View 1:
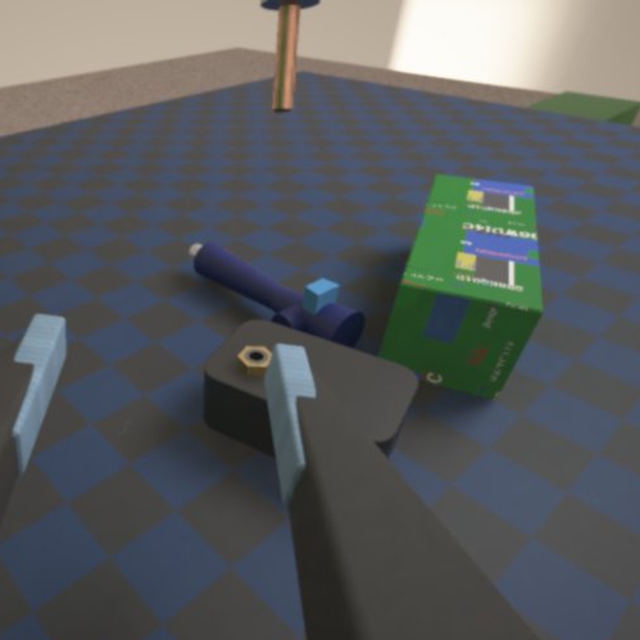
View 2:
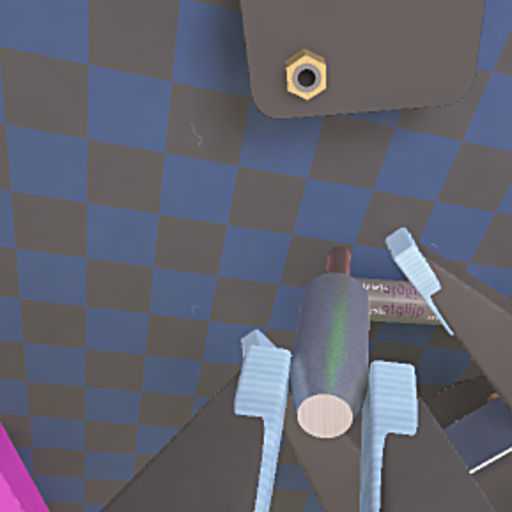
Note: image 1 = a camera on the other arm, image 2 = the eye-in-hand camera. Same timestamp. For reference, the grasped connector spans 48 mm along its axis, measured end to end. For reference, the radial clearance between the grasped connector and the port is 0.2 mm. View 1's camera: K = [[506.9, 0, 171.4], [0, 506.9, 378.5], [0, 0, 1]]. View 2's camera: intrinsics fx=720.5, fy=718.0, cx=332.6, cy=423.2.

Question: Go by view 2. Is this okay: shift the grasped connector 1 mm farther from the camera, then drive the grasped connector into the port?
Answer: Not yet. That move goes the wrong way. Swing the grasped connector's tail end 7° right and 15° farther from the camera, pivoting on its leading end. Move the grasped connector 1 mm closer to the camera. Then slide it straight in.
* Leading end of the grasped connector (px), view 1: (282, 112)
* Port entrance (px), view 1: (256, 356)
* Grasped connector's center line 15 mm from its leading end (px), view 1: (288, 23)
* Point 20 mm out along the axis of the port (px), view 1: (262, 295)
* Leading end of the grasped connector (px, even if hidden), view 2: (339, 255)
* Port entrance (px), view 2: (306, 78)
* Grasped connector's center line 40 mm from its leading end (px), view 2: (328, 381)
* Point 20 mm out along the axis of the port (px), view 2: (314, 122)
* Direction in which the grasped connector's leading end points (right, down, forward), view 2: [0.05, -0.62, 0.78]
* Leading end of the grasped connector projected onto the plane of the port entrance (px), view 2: (309, 82)
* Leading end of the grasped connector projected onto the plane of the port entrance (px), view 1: (256, 359)

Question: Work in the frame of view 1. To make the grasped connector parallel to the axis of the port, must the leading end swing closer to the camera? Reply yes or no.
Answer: No

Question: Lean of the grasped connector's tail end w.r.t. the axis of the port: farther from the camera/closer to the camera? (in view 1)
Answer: Farther
